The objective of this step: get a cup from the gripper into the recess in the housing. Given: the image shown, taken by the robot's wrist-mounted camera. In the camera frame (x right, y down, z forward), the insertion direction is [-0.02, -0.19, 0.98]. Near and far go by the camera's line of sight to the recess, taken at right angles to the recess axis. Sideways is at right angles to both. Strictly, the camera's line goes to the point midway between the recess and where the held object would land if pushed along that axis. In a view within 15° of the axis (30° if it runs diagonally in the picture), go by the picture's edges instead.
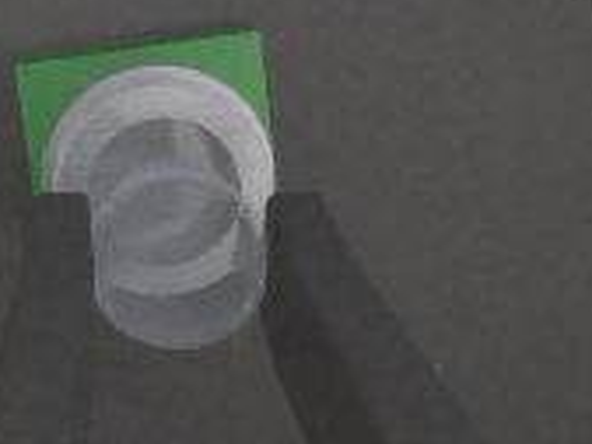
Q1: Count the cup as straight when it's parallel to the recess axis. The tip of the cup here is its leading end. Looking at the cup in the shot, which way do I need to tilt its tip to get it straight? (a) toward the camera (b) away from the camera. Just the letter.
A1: a

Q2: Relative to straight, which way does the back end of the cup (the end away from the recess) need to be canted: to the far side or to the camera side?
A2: Far side

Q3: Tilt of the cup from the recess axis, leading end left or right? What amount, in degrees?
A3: right, 5°

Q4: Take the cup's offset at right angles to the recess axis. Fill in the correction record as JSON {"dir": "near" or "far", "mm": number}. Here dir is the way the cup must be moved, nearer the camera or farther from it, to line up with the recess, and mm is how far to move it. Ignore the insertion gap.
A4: {"dir": "near", "mm": 2.3}

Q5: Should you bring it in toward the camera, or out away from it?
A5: In toward the camera

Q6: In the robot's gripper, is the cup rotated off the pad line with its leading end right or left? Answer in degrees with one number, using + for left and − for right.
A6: -6
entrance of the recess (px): (164, 192)
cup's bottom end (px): (174, 224)
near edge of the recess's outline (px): (133, 124)
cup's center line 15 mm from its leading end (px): (176, 250)
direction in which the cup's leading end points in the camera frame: [0.10, -0.17, 0.98]
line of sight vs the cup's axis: 16°
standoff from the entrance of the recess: 12.1 mm
